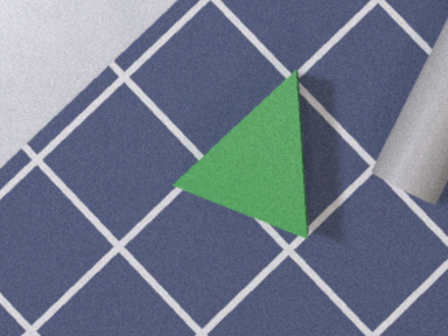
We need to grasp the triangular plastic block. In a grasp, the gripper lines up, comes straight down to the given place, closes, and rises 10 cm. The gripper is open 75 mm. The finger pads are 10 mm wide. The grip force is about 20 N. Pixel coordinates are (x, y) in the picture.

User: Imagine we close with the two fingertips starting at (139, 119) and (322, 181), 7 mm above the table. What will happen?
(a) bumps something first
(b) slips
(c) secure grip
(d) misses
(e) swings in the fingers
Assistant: c
